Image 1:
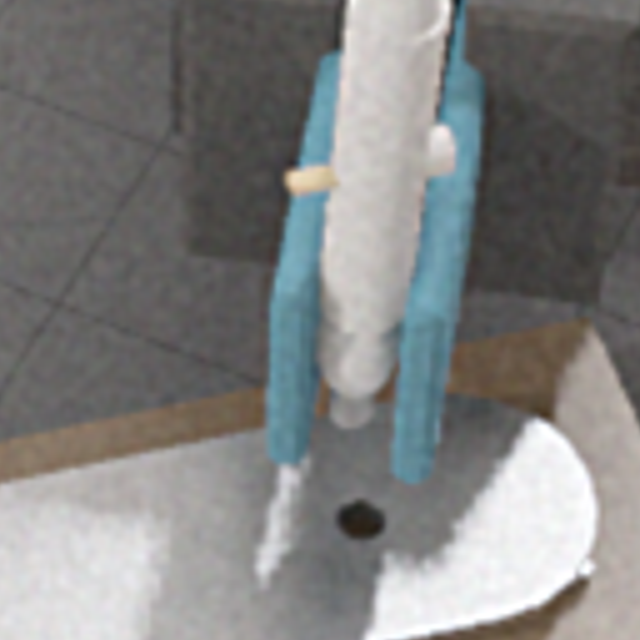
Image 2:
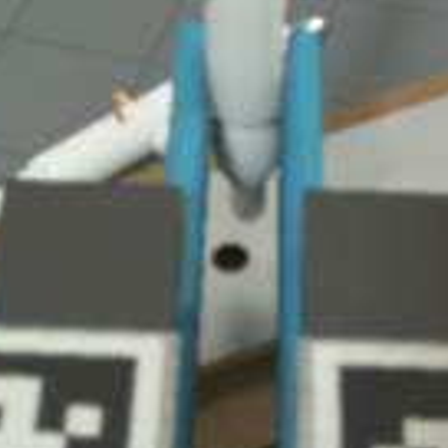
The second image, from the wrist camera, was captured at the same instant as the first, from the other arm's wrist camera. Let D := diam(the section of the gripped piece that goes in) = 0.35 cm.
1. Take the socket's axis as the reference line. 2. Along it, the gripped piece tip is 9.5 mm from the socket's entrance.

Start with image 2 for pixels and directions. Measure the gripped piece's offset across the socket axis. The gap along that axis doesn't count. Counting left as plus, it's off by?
-1.9 mm

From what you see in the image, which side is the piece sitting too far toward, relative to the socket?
The right

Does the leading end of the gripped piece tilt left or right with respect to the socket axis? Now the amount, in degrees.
0.4 deg right

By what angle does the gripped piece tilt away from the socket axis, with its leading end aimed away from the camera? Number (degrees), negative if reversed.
-1.5

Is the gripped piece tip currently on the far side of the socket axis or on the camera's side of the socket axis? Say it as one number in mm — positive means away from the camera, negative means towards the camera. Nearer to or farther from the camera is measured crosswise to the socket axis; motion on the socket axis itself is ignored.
-2.7

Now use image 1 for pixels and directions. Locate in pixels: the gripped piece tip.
(349, 416)

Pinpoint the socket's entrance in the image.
(361, 520)

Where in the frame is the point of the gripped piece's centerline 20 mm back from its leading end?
(369, 250)

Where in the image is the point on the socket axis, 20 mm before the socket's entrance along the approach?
(380, 359)

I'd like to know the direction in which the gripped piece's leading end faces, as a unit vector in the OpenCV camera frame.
[0.00, 0.53, 0.85]

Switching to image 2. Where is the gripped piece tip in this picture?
(248, 213)

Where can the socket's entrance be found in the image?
(230, 257)

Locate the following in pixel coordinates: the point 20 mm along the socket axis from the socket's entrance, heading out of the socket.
(226, 114)

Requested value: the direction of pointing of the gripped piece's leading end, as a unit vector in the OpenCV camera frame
[0.04, 0.76, 0.65]

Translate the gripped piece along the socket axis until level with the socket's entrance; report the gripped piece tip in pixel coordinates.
(249, 277)

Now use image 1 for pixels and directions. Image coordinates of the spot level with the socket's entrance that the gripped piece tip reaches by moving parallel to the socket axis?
(341, 490)
